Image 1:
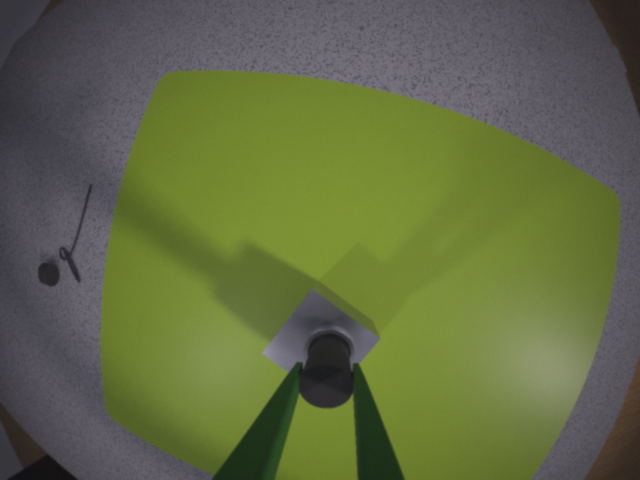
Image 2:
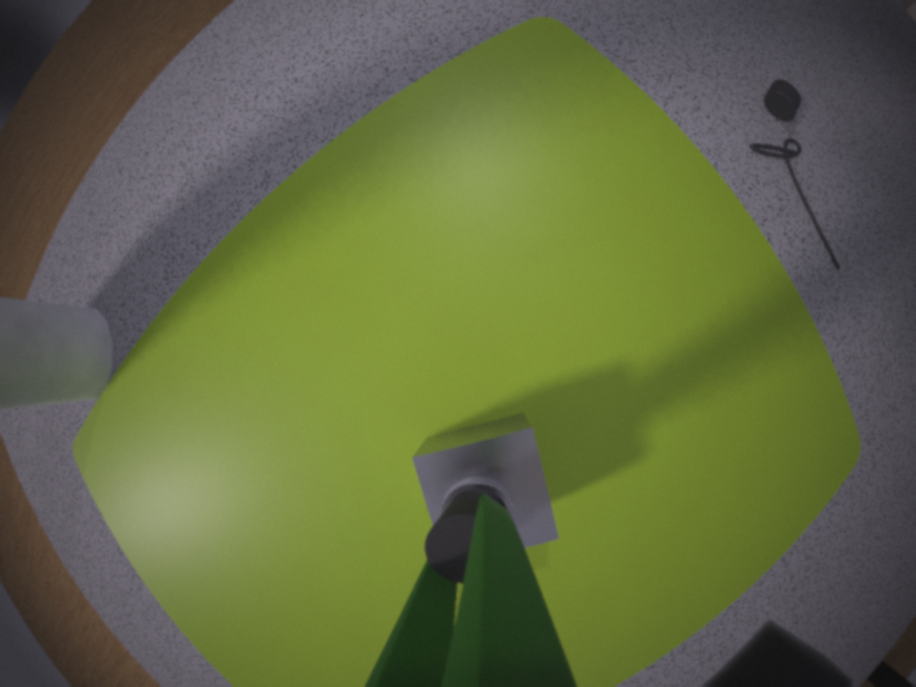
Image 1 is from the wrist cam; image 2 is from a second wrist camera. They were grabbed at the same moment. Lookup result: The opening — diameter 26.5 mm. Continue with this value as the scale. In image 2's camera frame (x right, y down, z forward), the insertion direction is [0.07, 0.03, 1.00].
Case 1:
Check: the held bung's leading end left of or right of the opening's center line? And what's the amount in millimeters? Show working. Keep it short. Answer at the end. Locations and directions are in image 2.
Leading end at [474, 517], opening at [477, 517]
Gap along the axis ≈ 1.3 mm
Pushed straight in, it lands at [474, 516]
Its miss has a component of 2.6 px left
Scale that way ≈ 2.35 px/mm
Offset = 2.6 / 2.35 = 1.1 mm
So: Left, 1.1 mm
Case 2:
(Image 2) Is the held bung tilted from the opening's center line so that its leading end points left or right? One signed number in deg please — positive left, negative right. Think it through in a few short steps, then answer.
Leading end at [474, 517]
30 mm back along its center line: [465, 545]
If it were straight, that would be at [472, 550]
The difference has a component of 6.9 px left
At about 2.85 px/mm, that's 6.9 / 2.85 = 2.4 mm
Its rear end leans asin(2.4 / 30) = 5° that way, so its leading end points right
So: -5
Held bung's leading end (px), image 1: [329, 356]
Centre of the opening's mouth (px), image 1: [329, 353]
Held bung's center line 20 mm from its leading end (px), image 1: [327, 373]
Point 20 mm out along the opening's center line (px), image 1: [327, 366]
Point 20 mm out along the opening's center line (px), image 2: [476, 537]
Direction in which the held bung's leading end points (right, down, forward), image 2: [0.15, 0.09, 0.98]
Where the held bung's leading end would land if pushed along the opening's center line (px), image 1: [329, 355]
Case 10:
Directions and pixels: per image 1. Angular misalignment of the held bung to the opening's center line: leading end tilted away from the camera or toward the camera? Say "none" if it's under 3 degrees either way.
Toward
